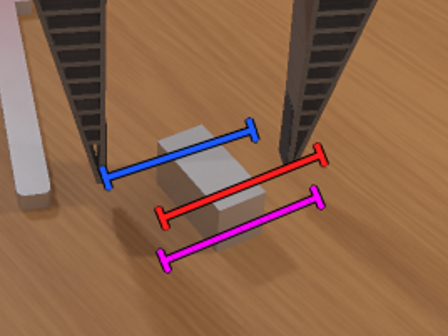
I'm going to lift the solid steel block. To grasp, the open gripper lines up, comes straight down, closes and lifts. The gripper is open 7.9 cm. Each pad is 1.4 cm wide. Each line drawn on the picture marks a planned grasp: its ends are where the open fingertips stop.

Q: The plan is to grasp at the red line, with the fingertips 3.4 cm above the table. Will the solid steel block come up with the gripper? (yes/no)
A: no
